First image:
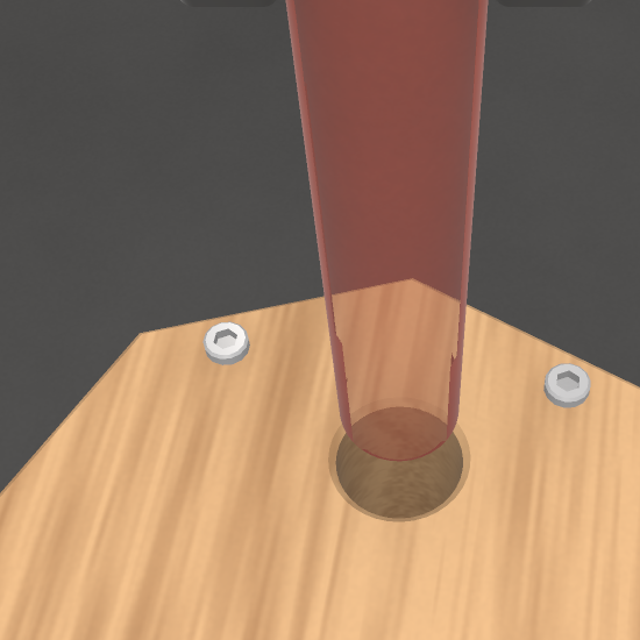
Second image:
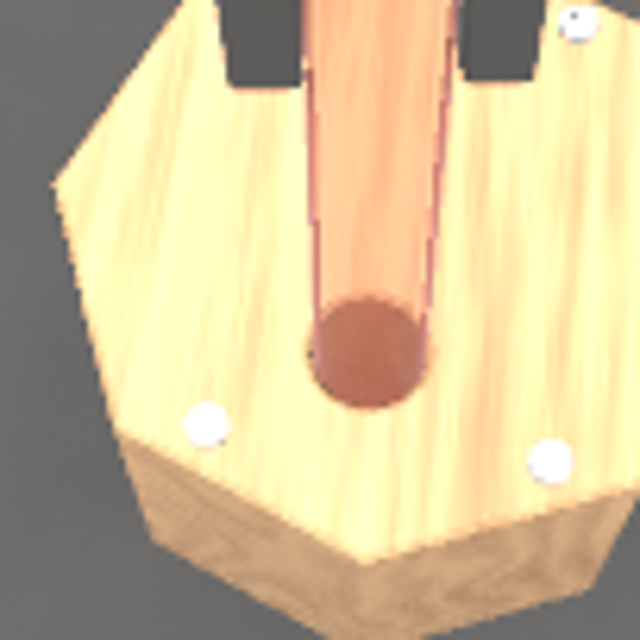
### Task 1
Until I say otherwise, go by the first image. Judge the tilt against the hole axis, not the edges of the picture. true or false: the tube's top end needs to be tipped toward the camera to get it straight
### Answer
false
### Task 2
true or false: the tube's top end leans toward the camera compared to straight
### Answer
true
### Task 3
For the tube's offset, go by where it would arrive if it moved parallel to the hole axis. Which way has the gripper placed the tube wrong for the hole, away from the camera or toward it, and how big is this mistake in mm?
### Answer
Away from the camera, 3.1 mm.
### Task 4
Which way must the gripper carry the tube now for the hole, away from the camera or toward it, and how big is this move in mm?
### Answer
Toward the camera, 3.1 mm.
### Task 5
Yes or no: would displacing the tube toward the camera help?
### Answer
Yes
